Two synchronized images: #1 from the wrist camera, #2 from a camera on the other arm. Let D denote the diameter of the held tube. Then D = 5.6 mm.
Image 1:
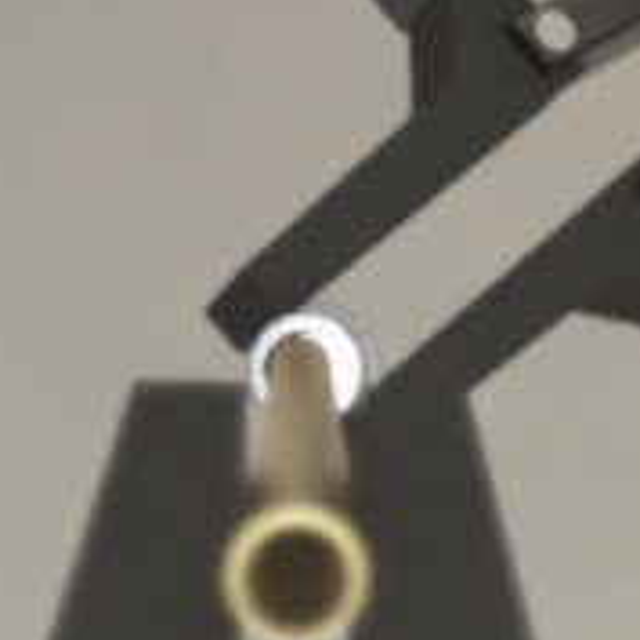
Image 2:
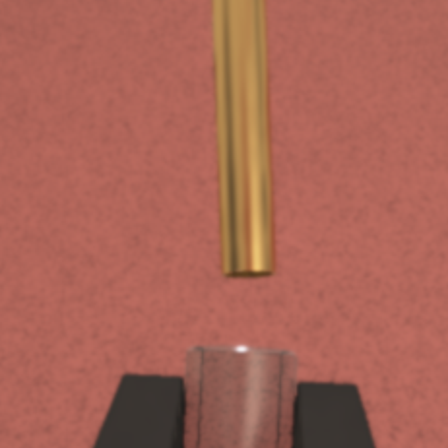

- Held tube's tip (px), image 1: [302, 366]
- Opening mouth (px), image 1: [304, 370]
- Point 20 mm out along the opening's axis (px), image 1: [297, 370]
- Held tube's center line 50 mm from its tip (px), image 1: [300, 423]
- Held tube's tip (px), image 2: [248, 274]
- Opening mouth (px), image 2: [242, 350]
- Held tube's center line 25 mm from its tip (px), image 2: [240, 30]
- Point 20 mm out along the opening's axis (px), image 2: [251, 152]
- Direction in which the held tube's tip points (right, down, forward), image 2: [0.04, 1.00, -0.08]
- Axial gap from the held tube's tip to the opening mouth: 7.6 mm
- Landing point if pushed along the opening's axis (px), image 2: [245, 350]
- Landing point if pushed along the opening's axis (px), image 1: [304, 366]

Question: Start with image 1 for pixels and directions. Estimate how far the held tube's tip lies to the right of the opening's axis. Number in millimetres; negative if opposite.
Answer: 0.0

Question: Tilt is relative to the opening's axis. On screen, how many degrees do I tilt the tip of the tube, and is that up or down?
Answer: 5°, down

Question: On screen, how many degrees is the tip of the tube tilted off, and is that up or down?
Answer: 5°, up

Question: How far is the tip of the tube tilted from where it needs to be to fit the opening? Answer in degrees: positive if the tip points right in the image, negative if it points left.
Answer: -2°

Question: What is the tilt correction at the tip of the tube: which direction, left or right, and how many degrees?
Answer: Right, 2°
